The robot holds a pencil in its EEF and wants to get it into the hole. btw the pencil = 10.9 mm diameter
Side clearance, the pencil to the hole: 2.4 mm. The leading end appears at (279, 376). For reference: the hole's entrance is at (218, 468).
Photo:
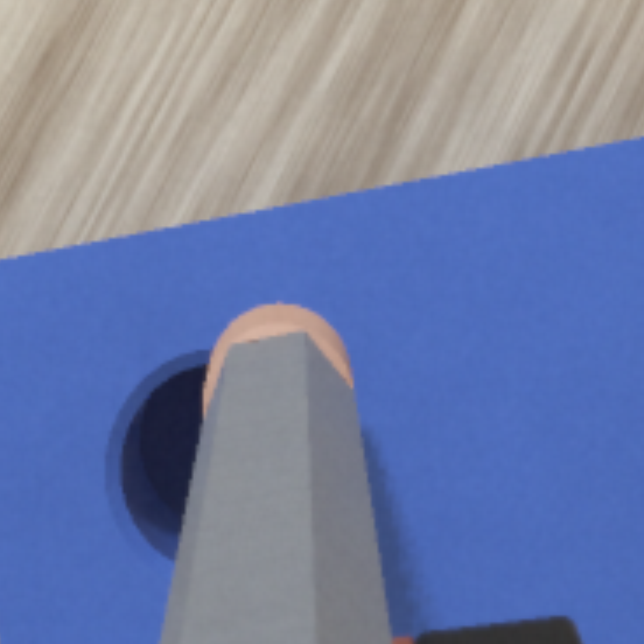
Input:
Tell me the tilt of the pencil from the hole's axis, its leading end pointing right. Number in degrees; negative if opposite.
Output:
0
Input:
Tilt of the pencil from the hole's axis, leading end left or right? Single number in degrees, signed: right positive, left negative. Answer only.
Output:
0
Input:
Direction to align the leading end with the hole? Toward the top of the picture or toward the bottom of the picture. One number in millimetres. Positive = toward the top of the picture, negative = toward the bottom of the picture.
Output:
-7
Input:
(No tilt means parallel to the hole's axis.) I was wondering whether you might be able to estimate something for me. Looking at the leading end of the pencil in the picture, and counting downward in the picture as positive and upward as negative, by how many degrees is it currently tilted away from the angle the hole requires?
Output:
-5°
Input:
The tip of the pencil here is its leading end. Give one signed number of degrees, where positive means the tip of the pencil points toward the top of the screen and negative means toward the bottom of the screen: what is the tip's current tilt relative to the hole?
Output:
5
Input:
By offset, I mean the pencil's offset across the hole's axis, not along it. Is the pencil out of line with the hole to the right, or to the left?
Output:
right
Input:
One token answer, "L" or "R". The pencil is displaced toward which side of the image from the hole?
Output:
R
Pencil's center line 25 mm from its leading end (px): (278, 435)
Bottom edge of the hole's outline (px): (217, 575)
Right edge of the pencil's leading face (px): (338, 376)
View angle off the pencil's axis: 8°
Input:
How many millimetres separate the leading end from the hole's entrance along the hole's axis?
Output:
Unclear when looking along the axis: probably 4 to 27 mm. A side view would settle it.
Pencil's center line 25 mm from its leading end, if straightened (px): (280, 398)
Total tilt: 5°
